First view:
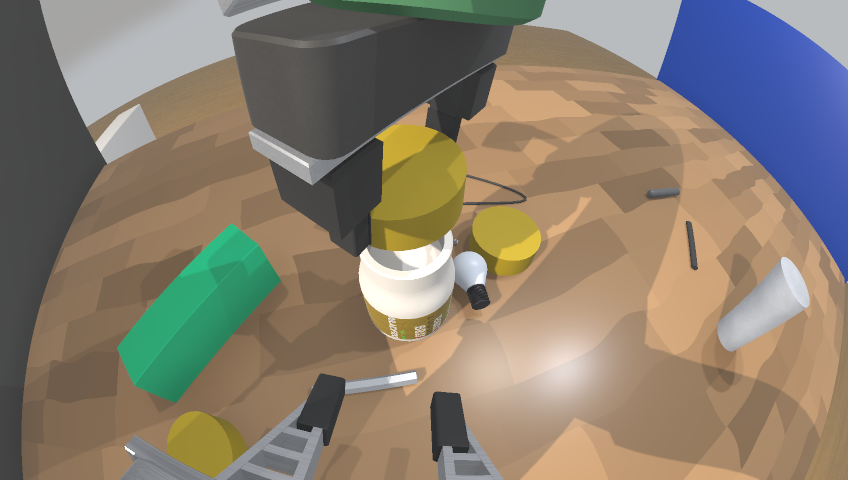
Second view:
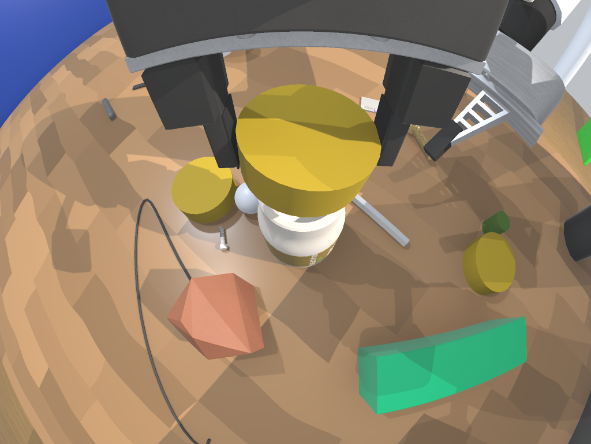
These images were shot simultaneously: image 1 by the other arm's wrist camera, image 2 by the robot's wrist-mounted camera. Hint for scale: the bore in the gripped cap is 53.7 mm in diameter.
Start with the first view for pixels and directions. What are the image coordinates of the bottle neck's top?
(405, 237)
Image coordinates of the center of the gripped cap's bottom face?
(401, 198)
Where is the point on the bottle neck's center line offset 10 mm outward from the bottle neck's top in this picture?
(404, 225)
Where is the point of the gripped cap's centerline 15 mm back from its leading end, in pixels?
(398, 175)
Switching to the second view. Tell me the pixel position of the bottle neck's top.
(302, 187)
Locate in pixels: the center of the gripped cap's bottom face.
(303, 159)
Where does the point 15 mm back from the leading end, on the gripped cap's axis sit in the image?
(308, 138)
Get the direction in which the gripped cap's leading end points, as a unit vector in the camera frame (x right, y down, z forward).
[-0.11, 0.38, 0.92]
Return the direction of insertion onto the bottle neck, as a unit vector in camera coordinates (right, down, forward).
[0.01, 0.37, 0.93]
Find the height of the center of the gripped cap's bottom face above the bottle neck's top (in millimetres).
28
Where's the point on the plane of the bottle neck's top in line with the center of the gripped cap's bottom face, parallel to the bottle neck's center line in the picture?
(302, 189)
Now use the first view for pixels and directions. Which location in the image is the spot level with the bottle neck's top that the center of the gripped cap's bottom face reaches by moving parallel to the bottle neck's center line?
(403, 236)
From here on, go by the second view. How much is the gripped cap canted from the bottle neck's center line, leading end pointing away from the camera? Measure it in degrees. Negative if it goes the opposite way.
-2
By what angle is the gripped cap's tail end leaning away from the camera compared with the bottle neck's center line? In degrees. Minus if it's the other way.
2
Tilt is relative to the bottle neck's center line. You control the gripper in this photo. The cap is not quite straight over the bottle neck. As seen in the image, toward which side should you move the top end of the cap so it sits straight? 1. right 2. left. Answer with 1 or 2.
2
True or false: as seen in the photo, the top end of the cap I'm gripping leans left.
False
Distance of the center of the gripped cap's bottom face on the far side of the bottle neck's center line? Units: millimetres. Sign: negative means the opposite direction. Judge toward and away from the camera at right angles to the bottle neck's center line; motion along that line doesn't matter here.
-1
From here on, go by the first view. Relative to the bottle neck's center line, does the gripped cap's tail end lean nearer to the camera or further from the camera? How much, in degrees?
6° nearer
